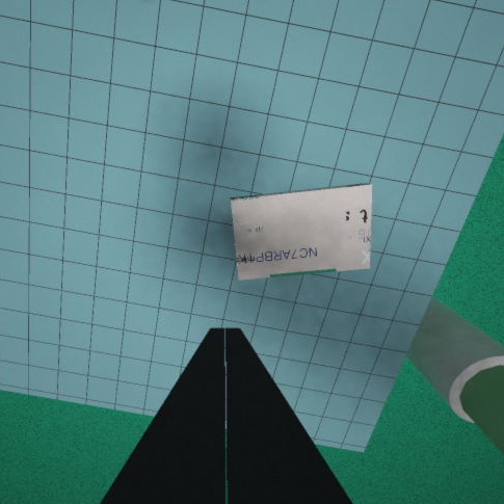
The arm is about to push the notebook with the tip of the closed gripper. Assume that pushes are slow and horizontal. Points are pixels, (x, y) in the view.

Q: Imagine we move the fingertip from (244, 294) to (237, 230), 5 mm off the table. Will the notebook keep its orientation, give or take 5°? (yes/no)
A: no
